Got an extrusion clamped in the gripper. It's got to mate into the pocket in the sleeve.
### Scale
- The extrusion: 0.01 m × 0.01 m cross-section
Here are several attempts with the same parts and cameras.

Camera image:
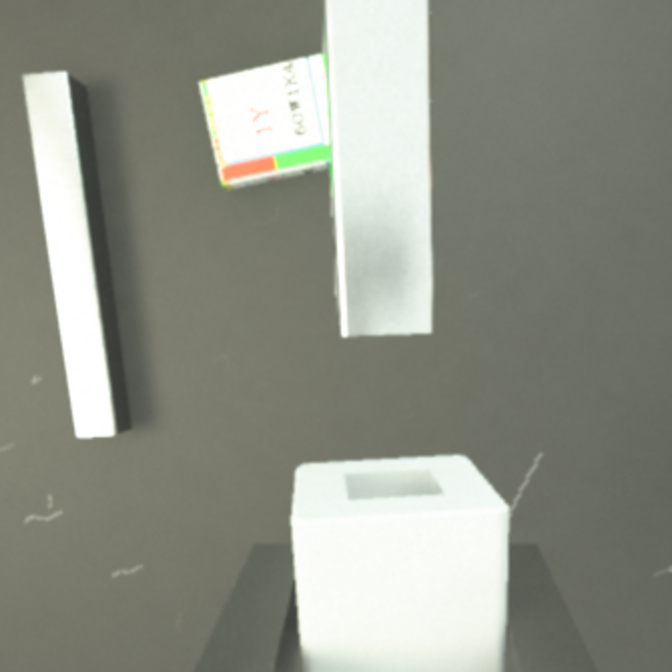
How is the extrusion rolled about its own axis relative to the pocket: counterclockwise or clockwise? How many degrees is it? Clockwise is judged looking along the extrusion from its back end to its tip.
0°
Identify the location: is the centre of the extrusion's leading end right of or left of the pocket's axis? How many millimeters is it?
Left, 0.4 mm
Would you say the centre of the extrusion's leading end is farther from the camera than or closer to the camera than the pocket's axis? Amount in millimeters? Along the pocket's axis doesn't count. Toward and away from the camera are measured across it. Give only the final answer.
Farther, 0.2 mm
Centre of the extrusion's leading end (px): (383, 330)
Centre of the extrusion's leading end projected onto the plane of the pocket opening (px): (388, 483)

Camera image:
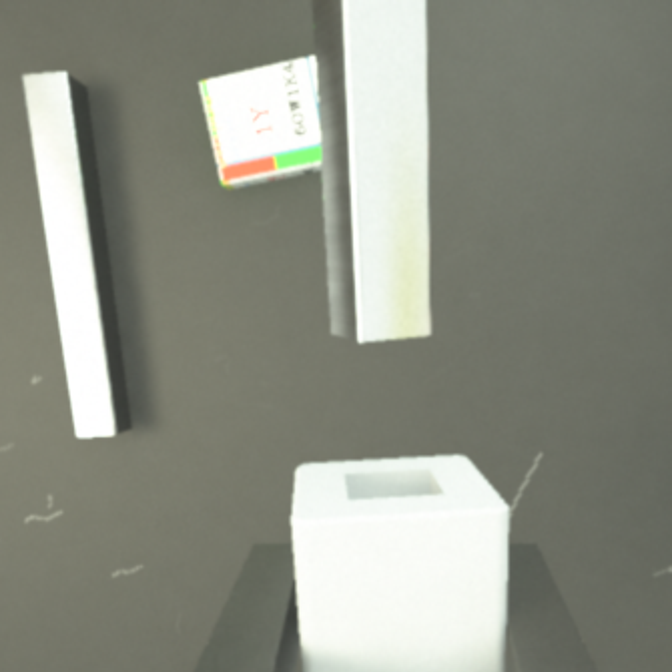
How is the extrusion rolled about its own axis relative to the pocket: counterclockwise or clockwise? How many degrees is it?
Counterclockwise, 20°
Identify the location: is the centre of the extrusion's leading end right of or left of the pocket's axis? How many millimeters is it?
Left, 0.9 mm
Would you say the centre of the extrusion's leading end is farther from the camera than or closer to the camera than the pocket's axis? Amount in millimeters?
Farther, 11.0 mm
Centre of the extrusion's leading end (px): (379, 333)
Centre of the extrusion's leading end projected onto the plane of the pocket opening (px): (384, 460)
